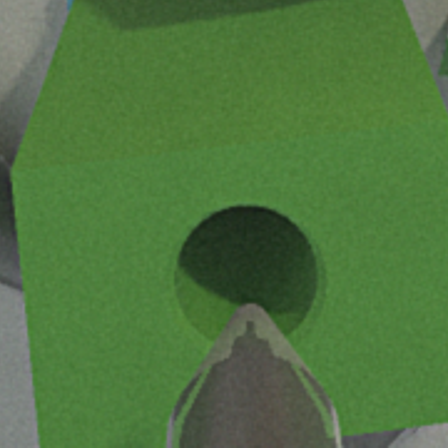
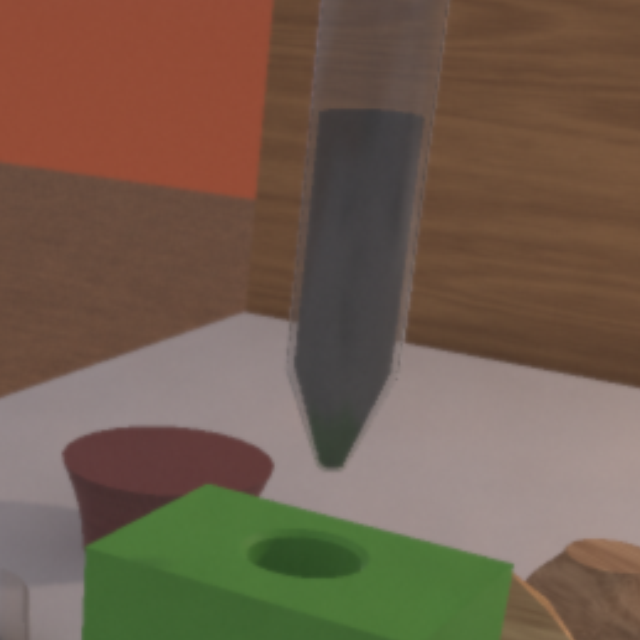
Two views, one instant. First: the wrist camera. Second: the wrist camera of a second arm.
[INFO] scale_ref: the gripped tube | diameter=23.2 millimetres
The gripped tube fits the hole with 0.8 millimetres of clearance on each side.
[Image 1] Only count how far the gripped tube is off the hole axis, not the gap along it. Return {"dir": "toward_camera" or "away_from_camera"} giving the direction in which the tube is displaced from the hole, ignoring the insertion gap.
{"dir": "toward_camera"}

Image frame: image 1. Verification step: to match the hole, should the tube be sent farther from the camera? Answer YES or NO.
YES
